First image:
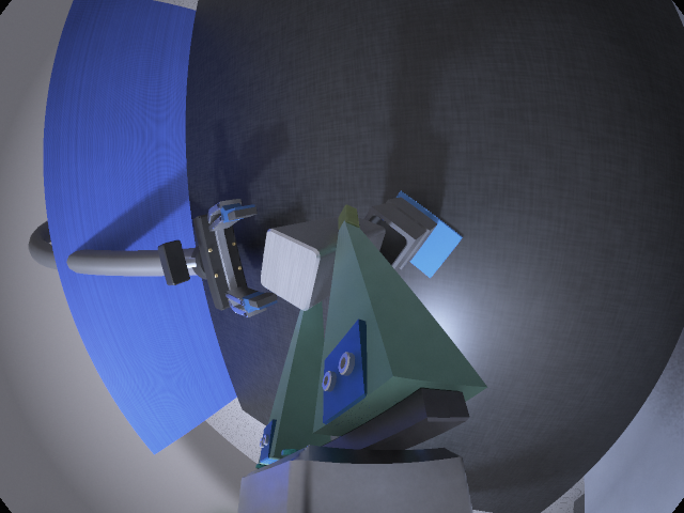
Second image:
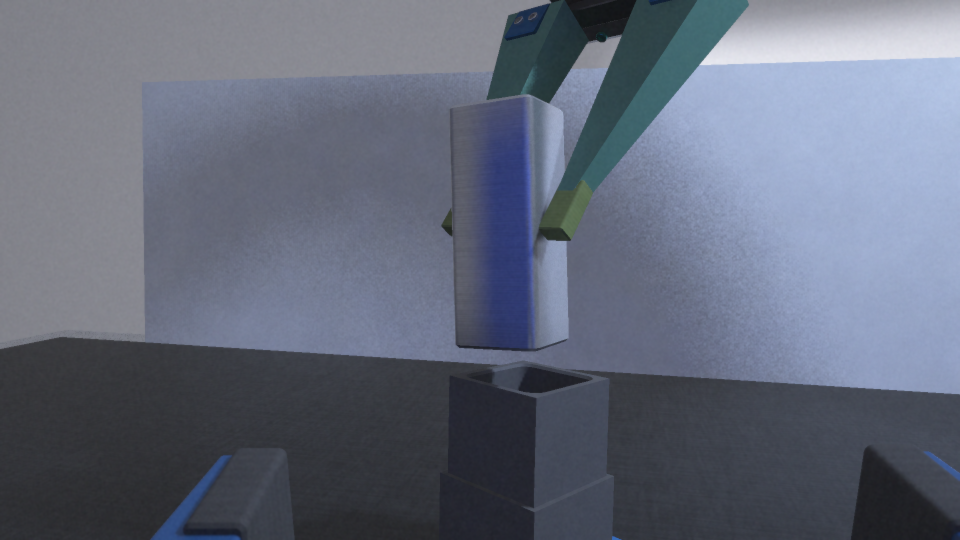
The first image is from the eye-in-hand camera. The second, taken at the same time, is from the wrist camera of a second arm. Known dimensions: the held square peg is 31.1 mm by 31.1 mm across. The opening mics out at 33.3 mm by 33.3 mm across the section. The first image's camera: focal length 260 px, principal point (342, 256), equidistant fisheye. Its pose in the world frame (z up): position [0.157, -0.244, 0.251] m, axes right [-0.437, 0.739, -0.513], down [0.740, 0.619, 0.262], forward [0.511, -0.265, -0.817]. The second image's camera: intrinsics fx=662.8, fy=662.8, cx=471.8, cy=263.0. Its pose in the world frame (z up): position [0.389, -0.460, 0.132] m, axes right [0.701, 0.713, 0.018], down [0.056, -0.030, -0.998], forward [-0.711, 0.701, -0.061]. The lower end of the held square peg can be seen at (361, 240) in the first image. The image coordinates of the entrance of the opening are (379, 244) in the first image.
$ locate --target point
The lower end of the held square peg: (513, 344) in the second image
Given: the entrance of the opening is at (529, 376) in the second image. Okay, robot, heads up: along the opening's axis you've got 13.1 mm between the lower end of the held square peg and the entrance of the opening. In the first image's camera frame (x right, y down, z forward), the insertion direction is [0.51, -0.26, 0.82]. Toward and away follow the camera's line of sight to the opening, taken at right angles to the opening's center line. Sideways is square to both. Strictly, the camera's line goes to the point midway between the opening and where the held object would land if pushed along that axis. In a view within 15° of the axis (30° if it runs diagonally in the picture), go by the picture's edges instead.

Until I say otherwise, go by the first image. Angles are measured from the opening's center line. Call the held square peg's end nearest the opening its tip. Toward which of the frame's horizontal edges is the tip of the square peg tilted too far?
Toward the bottom edge
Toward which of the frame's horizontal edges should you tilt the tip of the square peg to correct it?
Toward the top edge
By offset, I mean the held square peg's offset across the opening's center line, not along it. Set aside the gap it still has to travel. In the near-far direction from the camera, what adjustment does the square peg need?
Move it nearer the camera.
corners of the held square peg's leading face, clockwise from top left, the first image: (349, 215), (385, 228), (373, 266), (339, 251)
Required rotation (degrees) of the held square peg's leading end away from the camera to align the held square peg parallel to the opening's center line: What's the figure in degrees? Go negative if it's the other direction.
-3.4
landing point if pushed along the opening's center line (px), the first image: (369, 237)
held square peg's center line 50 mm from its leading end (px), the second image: (509, 199)
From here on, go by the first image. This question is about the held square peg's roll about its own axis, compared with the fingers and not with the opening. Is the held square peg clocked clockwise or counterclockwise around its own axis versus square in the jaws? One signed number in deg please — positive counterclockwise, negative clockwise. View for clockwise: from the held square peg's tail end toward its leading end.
16.3
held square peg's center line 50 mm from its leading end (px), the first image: (323, 255)
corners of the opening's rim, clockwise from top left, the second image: (463, 375), (524, 363), (595, 378), (535, 393)
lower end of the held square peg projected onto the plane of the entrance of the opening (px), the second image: (512, 381)
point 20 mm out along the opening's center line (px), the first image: (367, 250)
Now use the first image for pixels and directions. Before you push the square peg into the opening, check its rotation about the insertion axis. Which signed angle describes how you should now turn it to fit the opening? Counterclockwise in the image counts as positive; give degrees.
-16.3°
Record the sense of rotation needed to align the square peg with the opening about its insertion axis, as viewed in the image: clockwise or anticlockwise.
clockwise
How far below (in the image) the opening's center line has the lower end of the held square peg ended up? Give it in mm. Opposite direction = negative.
-8.3
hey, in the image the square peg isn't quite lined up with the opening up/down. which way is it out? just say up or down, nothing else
up
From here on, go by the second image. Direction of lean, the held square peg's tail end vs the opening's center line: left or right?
left
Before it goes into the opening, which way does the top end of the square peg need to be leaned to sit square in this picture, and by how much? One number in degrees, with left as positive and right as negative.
-2.8°
